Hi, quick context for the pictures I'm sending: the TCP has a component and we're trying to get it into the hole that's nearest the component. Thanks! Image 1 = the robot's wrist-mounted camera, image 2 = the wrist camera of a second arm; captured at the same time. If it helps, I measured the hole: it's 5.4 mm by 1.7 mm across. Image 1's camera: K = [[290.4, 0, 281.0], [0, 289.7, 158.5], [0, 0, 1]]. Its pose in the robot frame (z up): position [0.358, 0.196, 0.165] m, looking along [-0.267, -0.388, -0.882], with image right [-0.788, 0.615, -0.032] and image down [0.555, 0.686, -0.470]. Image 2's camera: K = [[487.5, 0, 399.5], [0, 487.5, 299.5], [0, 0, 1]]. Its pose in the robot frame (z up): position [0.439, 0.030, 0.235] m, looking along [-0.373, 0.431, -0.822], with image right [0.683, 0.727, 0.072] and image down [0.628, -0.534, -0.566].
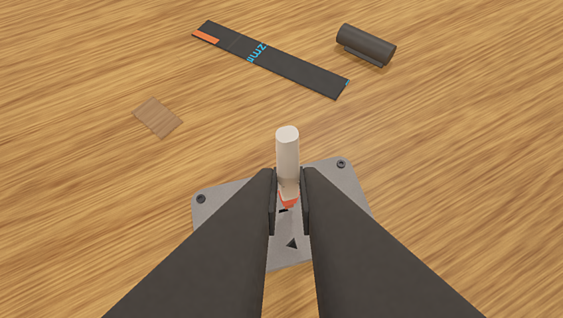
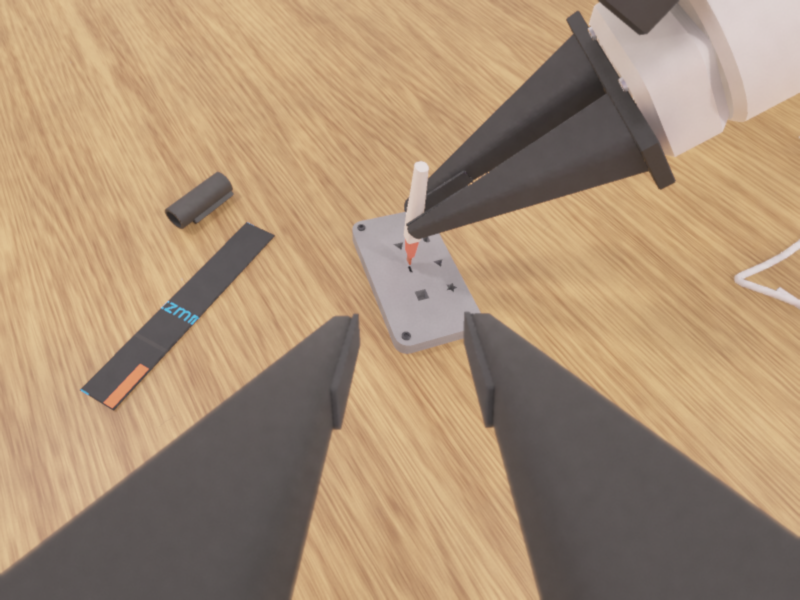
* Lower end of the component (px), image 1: (289, 207)
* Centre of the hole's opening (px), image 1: (283, 210)
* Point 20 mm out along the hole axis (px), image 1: (282, 196)
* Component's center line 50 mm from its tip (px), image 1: (287, 159)
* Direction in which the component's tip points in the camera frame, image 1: [0.03, 0.47, 0.88]
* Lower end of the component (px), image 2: (408, 262)
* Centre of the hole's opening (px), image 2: (410, 269)
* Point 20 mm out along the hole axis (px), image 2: (413, 245)
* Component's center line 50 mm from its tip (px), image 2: (417, 194)
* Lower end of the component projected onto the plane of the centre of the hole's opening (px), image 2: (408, 265)
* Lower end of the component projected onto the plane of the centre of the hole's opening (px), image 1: (289, 208)
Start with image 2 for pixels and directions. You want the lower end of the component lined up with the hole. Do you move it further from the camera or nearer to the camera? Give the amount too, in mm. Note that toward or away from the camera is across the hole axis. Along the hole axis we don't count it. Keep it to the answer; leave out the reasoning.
Nearer, 2.7 mm
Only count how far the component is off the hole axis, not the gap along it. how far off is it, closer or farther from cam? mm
farther, 2.7 mm
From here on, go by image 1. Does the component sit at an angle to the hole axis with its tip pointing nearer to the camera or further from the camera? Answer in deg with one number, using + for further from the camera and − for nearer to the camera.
0
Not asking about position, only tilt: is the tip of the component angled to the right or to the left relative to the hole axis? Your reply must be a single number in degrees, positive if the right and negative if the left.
0
